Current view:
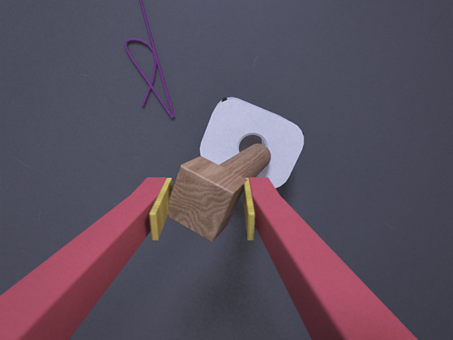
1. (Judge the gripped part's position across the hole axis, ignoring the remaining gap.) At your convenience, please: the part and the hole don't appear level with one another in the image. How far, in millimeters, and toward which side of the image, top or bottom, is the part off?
Toward the bottom, 4.5 mm

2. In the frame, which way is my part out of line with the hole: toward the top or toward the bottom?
bottom

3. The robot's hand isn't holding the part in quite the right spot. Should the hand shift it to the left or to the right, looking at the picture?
It should shift it to the left.

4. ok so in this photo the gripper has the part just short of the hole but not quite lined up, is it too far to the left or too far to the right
too far to the right

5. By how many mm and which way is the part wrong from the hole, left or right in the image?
3.9 mm right

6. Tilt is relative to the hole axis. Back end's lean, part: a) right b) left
b

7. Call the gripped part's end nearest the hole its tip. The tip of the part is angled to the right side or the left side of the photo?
It is angled to the right side.
